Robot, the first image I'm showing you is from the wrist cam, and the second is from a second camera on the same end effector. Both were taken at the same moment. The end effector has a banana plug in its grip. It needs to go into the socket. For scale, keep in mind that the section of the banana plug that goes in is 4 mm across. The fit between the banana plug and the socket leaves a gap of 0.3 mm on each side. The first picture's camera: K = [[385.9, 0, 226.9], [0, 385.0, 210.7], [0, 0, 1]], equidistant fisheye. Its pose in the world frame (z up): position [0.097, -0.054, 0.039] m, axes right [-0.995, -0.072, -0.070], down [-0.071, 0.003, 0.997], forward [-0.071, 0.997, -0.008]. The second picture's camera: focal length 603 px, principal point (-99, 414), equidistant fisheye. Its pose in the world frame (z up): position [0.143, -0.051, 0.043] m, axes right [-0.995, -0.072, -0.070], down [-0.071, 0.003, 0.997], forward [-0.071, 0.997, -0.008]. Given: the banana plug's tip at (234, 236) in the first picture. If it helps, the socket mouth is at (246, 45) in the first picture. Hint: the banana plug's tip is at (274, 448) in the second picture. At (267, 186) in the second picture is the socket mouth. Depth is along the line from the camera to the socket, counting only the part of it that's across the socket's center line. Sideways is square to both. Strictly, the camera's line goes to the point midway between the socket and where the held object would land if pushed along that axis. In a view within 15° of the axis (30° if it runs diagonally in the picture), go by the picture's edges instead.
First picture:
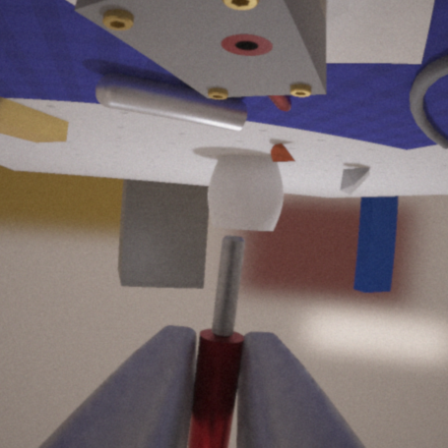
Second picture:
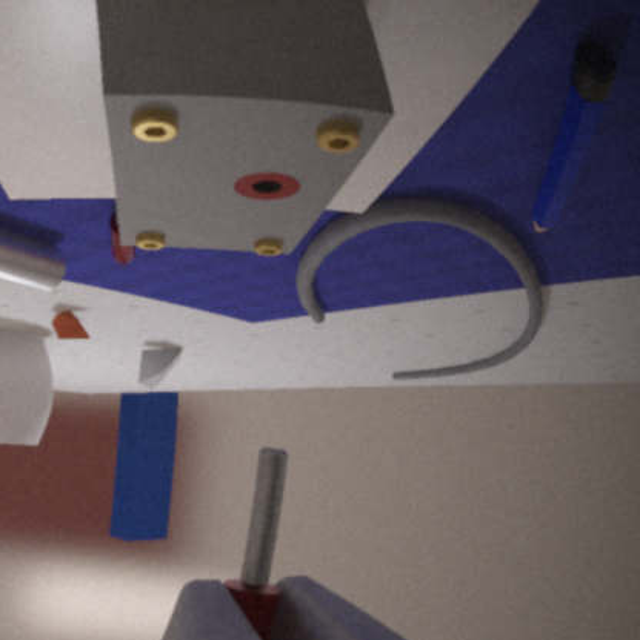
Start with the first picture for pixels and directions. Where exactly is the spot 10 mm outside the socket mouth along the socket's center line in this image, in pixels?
(243, 94)
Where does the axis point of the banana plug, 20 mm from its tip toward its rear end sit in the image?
(220, 345)
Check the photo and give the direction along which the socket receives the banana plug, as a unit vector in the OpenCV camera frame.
[0.07, -1.00, 0.01]
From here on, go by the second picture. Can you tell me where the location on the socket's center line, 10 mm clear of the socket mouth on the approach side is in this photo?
(272, 255)
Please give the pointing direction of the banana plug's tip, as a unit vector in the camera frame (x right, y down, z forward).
[0.12, -0.99, 0.01]
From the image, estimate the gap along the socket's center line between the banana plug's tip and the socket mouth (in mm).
35.6
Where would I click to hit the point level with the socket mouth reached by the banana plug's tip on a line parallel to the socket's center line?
(270, 184)
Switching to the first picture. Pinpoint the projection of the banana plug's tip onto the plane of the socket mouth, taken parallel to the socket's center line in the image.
(247, 43)
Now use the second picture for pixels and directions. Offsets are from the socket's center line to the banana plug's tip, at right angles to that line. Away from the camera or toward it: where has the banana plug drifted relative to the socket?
Toward it
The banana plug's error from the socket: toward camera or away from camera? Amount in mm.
Toward camera, 0.7 mm.
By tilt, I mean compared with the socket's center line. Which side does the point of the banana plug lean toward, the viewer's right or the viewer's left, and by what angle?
The viewer's right, 2°
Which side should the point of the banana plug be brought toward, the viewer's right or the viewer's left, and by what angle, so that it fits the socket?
The viewer's left, 2°
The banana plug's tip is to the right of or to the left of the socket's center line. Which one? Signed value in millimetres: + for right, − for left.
0.5
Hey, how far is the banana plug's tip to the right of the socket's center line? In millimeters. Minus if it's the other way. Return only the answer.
0.5
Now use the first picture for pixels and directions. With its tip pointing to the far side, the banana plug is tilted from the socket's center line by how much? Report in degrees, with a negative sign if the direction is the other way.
0
